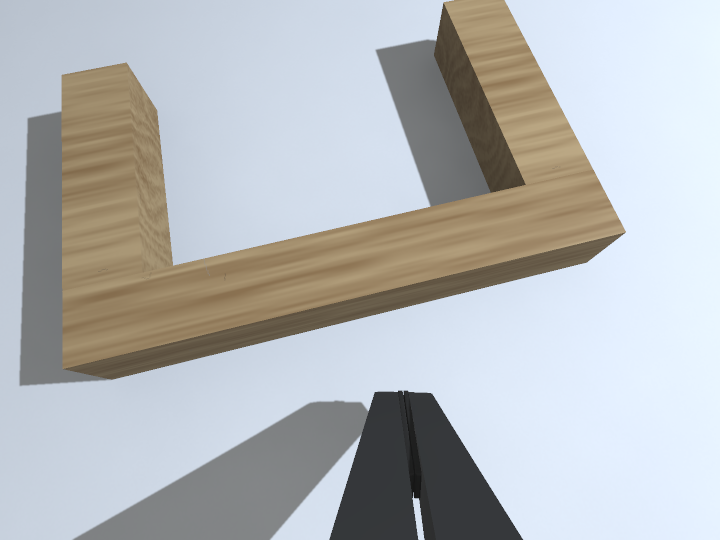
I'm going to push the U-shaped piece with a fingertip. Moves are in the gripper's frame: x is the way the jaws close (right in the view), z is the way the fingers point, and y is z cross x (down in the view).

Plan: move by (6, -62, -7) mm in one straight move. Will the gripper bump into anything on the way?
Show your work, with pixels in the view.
Path of the gripper's tip: (402, 400) to (445, 158)
Height above the table: 15 mm to 57 mm
Nothing is in the way.
Answer: No

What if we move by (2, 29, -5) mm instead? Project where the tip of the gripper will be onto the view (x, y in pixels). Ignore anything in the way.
(407, 505)

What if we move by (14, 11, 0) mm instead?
(451, 437)
